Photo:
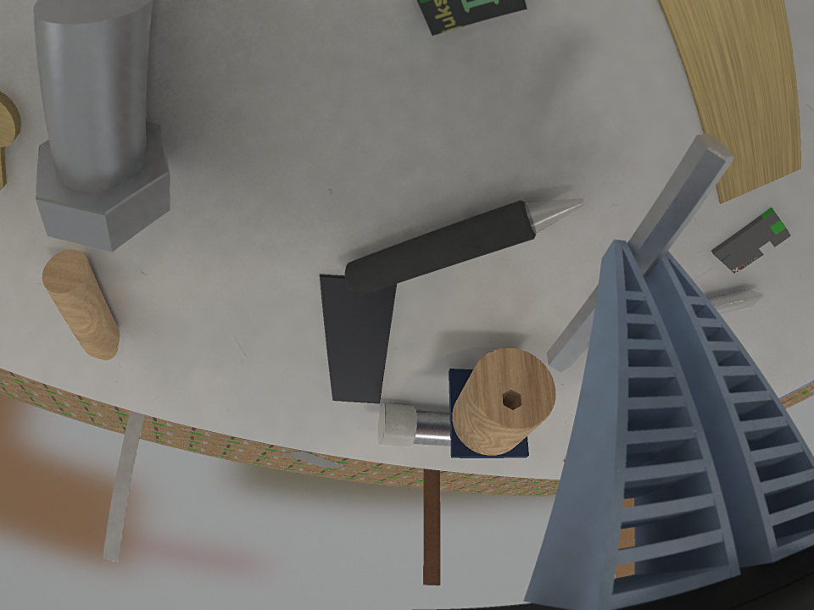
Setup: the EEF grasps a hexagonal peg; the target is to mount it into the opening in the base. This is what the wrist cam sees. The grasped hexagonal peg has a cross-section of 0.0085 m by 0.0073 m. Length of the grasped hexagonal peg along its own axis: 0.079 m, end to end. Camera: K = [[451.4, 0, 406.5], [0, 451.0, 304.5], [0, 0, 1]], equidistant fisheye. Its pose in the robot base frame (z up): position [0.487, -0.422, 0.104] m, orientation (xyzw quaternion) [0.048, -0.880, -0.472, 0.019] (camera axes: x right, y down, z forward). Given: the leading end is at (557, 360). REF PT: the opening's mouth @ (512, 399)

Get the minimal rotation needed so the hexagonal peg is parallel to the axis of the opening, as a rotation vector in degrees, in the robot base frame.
[-2, 0, 2]
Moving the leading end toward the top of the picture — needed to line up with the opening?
yes
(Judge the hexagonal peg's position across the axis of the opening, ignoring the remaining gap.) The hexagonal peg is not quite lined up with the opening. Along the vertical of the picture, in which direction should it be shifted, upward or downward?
Upward
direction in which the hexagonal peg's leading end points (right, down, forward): [-0.14, 0.58, 0.81]
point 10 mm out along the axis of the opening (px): (519, 390)
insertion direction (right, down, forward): [-0.10, 0.55, 0.83]
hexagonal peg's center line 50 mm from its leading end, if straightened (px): (642, 253)
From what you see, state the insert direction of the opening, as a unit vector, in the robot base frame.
[0.00, 1.00, 0.00]
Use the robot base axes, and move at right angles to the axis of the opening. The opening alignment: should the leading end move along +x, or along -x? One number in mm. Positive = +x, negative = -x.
-6.5
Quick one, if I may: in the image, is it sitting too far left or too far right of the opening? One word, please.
left
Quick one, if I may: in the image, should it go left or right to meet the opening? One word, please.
right
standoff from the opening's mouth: 61.8 mm
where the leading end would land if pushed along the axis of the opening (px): (499, 426)
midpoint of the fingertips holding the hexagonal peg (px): (633, 252)
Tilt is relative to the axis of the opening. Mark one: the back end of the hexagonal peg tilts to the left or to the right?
right
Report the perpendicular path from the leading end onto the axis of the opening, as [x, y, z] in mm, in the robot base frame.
[-6.5, 0.0, -12.4]
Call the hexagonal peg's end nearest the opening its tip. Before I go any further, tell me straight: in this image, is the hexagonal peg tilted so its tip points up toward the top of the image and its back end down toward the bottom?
No
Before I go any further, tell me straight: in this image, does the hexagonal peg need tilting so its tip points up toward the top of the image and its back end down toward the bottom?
Yes
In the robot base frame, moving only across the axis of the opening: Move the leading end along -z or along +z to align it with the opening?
-z
